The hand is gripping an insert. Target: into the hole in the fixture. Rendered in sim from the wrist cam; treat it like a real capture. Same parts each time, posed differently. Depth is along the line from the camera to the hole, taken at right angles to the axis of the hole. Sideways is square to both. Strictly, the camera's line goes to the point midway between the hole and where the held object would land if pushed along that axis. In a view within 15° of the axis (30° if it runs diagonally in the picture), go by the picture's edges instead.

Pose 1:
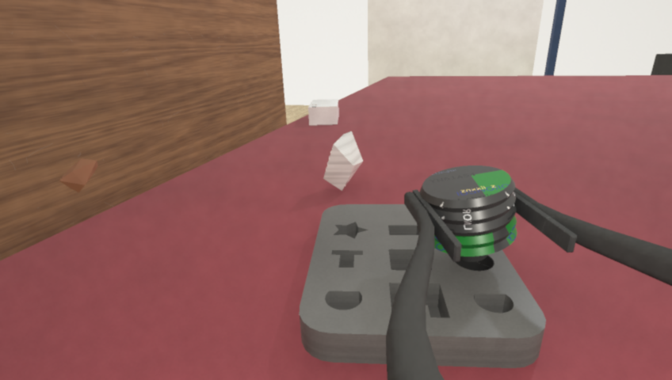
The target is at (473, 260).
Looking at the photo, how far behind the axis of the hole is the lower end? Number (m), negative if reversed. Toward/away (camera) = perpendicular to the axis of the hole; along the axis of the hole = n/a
0.0022
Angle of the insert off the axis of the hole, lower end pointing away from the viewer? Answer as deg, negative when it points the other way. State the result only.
5
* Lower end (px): (471, 253)
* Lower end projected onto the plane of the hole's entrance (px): (471, 256)
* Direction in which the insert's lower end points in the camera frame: [0.21, 0.90, 0.38]
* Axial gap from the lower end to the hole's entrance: 0.0015 m

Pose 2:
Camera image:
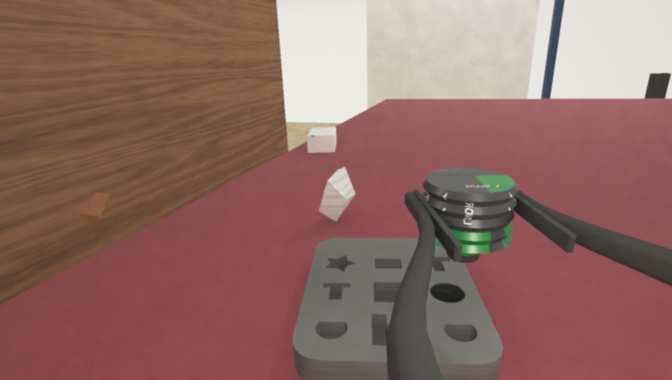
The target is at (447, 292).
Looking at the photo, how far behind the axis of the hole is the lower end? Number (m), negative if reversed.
-0.0102
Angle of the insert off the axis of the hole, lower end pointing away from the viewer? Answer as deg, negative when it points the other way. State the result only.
0
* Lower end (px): (462, 255)
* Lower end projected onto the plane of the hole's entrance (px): (458, 308)
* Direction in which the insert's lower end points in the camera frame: [0.04, 0.94, 0.33]
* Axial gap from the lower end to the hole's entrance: 0.0241 m

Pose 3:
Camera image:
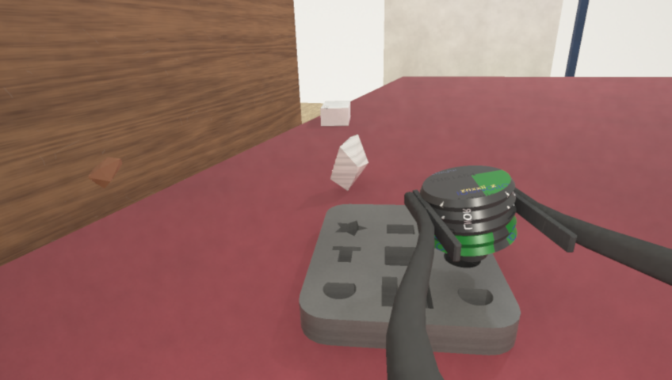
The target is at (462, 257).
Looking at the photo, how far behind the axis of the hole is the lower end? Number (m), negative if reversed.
-0.0075
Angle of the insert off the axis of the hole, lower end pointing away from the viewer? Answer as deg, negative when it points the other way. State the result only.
4
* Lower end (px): (471, 253)
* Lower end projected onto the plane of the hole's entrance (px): (469, 269)
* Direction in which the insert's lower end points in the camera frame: [0.21, 0.91, 0.37]
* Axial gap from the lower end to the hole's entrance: 0.0071 m

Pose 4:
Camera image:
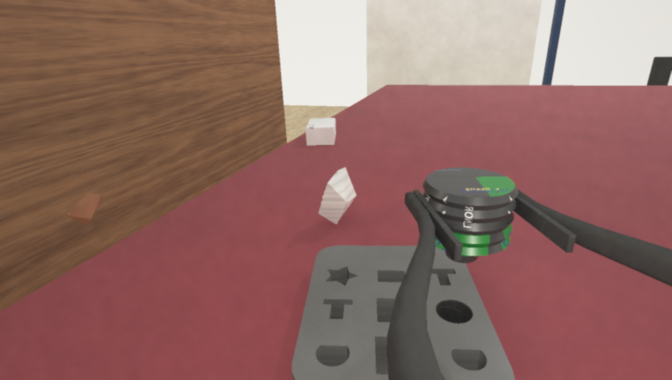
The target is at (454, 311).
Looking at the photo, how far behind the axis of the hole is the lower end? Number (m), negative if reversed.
0.0002
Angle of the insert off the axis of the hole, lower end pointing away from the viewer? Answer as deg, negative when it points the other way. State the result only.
0
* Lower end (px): (461, 254)
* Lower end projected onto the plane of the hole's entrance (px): (455, 311)
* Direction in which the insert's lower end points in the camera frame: [0.03, 0.93, 0.38]
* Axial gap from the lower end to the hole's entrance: 0.0264 m

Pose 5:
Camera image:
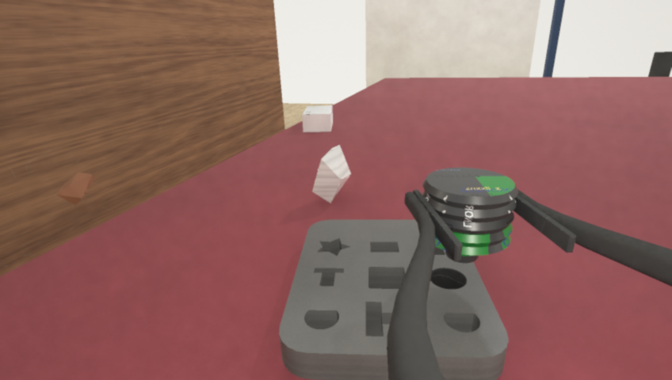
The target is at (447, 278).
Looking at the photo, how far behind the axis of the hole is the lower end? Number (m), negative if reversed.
-0.0005
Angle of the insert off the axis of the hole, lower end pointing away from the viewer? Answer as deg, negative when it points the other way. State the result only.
0
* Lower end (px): (461, 254)
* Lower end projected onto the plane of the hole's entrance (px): (458, 280)
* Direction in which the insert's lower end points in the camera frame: [0.03, 0.93, 0.37]
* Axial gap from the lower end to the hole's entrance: 0.0117 m

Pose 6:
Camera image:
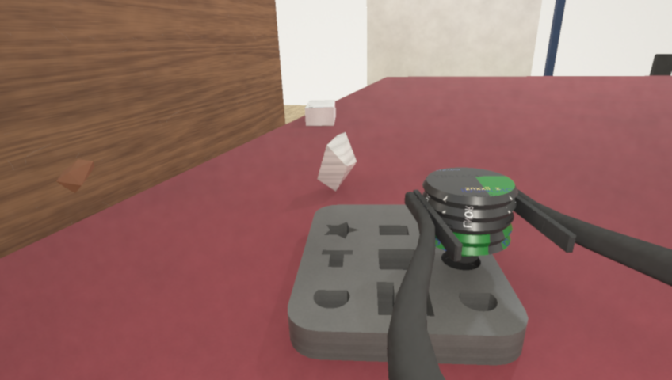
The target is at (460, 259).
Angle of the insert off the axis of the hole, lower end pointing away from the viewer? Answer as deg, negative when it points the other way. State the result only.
0
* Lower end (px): (461, 254)
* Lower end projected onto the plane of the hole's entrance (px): (461, 259)
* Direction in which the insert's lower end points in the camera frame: [0.04, 0.93, 0.37]
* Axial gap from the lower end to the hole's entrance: 0.0021 m
